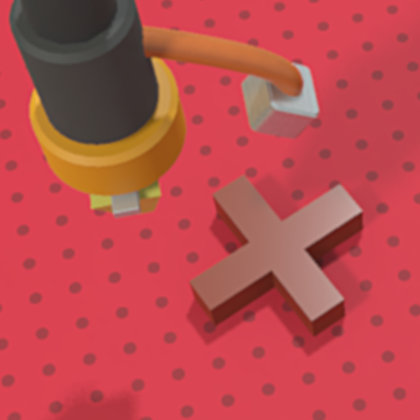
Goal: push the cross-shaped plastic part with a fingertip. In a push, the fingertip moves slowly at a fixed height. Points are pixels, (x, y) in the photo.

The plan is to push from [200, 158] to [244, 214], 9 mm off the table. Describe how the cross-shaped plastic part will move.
It slides along with almost no turn.
